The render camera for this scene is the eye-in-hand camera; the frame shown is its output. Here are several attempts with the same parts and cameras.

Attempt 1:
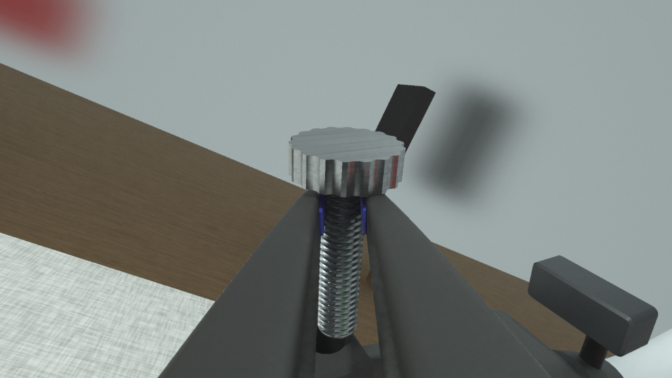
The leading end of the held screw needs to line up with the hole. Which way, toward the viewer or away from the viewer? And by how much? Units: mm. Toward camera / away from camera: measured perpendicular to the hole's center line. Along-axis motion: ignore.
1.3 mm toward
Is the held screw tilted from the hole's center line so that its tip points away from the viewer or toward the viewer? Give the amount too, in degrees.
0°
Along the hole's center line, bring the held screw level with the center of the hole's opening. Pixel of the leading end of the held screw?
(336,336)
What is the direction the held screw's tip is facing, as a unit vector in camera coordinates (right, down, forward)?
[-0.04, 0.92, 0.40]
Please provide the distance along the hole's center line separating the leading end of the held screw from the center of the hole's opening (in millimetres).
5.8

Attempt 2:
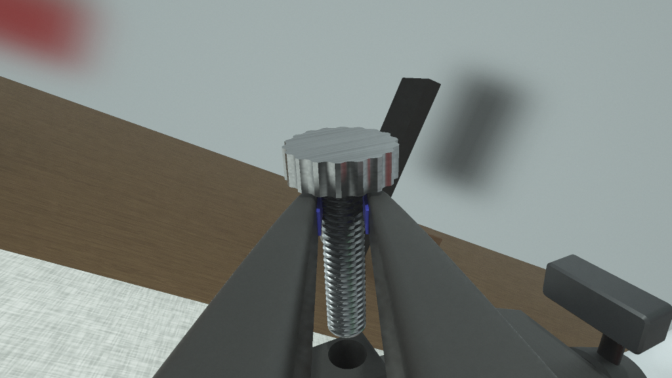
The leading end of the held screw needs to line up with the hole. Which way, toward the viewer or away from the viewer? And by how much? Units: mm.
0.0 mm
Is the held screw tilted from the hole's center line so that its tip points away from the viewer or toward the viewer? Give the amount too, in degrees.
0°
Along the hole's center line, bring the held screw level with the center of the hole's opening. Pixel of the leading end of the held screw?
(347,353)
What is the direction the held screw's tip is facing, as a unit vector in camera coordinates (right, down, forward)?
[0.04, 0.91, 0.41]
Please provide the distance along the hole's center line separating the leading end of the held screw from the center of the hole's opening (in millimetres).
15.5

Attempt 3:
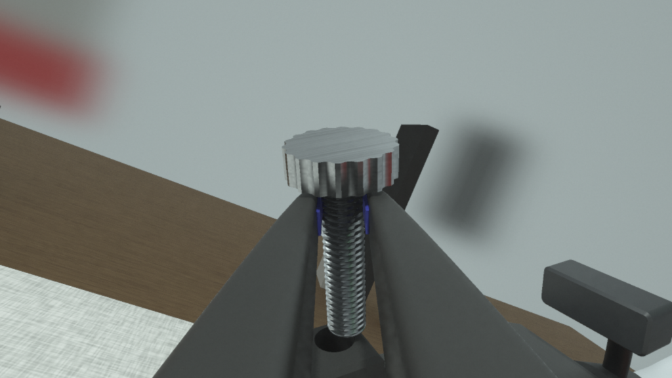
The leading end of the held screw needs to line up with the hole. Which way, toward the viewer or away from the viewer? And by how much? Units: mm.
3.5 mm toward
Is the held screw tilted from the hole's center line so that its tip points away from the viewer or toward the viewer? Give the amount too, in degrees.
7° away
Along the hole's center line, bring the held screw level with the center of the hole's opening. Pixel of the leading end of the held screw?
(346,332)
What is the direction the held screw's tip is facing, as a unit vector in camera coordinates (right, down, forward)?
[0.04, 0.91, 0.41]
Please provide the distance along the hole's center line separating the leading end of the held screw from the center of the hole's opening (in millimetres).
3.8

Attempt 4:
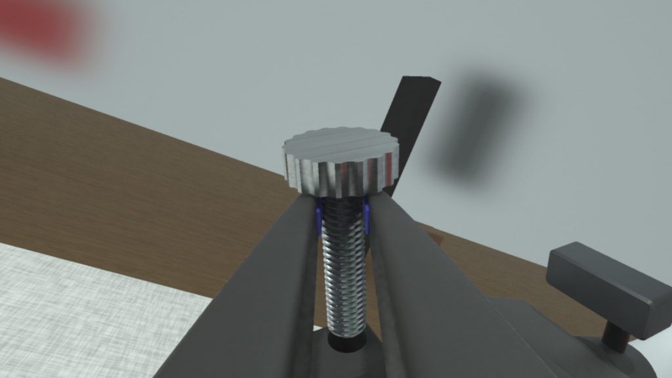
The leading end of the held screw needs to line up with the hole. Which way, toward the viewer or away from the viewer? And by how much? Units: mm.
0.0 mm
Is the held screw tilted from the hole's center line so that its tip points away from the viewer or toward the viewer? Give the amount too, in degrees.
0°
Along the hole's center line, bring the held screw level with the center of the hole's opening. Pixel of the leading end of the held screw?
(347,337)
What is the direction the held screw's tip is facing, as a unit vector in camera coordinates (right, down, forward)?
[0.04, 0.91, 0.41]
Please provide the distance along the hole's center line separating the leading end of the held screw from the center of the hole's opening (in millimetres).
6.9

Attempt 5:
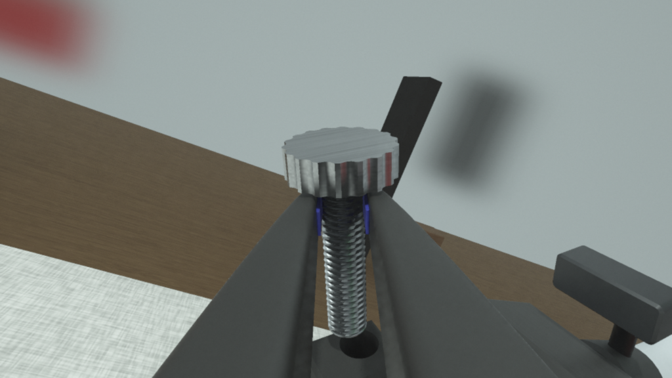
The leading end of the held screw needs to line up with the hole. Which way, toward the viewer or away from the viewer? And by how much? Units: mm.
0.2 mm toward
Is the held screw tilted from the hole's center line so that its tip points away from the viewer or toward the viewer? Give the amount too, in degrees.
0°
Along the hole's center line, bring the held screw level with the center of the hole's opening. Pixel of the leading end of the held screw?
(348,343)
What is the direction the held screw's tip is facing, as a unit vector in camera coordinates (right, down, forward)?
[0.04, 0.91, 0.41]
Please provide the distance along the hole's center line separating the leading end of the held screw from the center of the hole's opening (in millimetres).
9.8

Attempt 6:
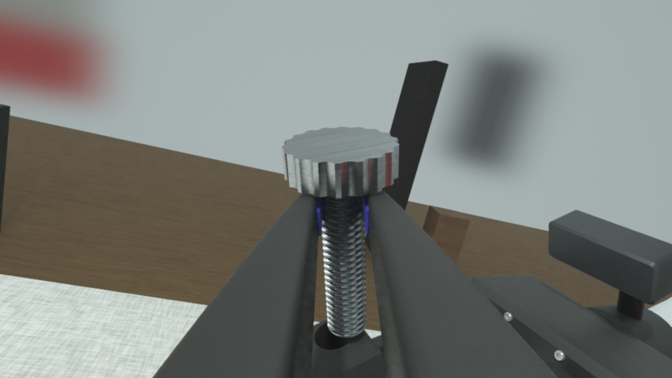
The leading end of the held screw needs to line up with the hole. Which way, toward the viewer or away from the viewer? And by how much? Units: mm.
0.9 mm away
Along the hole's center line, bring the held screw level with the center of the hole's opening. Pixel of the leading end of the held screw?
(348,332)
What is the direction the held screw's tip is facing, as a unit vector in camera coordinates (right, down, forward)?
[0.04, 0.91, 0.41]
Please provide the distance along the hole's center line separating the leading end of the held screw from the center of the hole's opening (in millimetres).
4.2

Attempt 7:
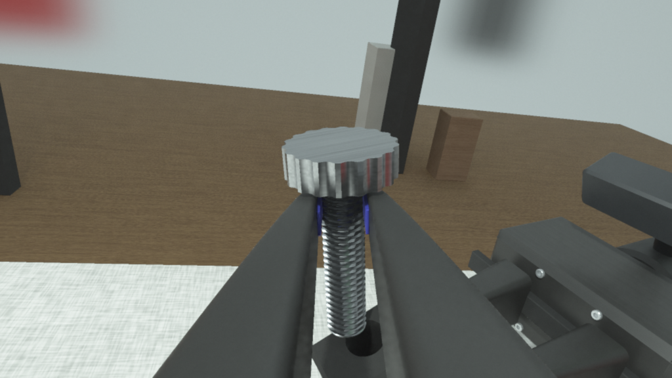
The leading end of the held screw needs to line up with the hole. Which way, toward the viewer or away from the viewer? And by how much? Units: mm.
7.1 mm toward
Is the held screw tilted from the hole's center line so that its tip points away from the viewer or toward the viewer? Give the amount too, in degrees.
8° toward
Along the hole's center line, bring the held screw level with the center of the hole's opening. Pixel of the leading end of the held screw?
(348,328)
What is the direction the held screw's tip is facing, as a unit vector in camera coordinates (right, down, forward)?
[0.04, 0.91, 0.41]
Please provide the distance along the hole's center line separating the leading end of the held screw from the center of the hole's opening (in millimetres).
2.9

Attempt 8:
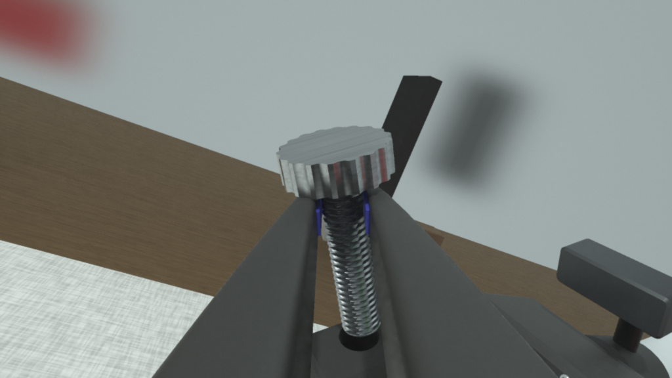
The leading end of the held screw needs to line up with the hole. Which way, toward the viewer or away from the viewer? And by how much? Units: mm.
2.8 mm toward
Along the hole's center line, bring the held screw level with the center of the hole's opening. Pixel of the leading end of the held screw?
(361,330)
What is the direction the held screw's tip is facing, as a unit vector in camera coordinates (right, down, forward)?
[0.14, 0.90, 0.40]
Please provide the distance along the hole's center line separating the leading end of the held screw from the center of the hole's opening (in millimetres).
3.6
